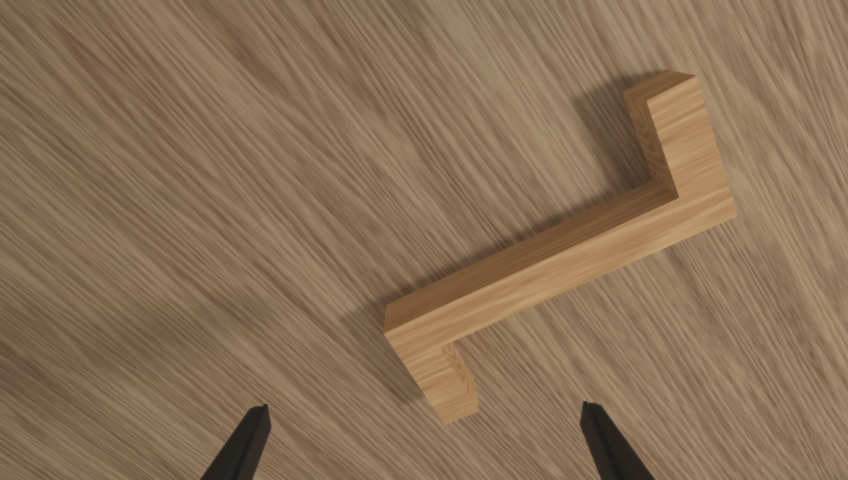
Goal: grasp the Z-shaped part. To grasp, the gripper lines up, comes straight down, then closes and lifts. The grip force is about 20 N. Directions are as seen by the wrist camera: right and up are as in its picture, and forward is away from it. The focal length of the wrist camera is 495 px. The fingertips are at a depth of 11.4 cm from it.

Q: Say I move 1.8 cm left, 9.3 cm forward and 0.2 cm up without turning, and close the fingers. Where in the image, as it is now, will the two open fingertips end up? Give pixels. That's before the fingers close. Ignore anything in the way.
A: (296, 331) and (468, 329)

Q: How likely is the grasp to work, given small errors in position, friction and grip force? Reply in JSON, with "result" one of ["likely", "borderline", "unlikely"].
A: {"result": "likely"}

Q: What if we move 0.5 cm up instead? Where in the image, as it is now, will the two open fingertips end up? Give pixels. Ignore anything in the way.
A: (270, 393) and (581, 390)

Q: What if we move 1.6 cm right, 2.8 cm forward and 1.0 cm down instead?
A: (356, 414) and (606, 411)

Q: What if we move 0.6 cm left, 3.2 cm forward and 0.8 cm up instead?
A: (283, 348) and (526, 346)

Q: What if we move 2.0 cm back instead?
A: (236, 453) and (614, 449)

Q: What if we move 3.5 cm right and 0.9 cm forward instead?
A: (421, 405) and (710, 402)
